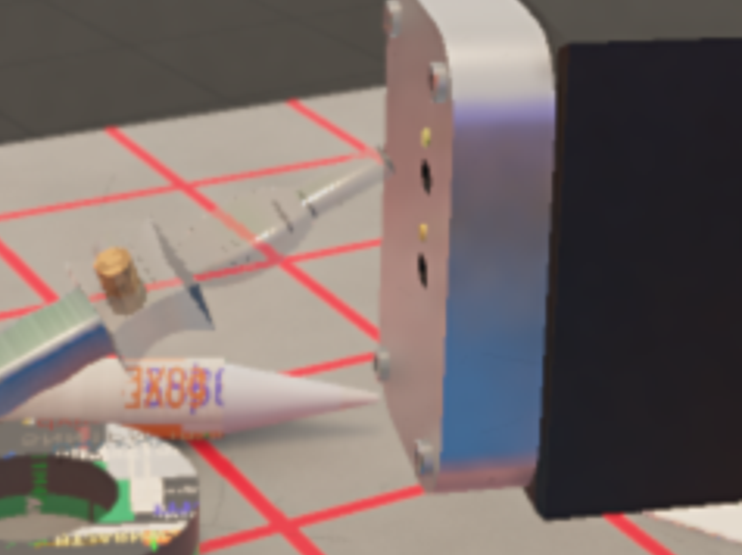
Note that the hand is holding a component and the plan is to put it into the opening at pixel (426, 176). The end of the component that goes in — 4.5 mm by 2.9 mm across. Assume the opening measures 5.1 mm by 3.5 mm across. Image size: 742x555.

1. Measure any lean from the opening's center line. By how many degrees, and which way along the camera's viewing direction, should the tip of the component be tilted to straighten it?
4.0° toward the camera
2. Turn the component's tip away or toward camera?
toward
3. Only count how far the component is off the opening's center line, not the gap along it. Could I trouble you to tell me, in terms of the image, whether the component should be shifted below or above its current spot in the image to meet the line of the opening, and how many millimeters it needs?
Below, 2 mm
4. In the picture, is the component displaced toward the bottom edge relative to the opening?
No
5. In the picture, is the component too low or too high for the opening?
It's too high in the picture.
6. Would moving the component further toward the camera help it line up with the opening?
No
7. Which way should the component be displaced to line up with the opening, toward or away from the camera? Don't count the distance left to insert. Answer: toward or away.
away
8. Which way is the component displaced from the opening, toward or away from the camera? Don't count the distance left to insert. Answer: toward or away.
toward
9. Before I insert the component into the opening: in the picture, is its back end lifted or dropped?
Dropped
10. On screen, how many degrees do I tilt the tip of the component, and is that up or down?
25.6°, down
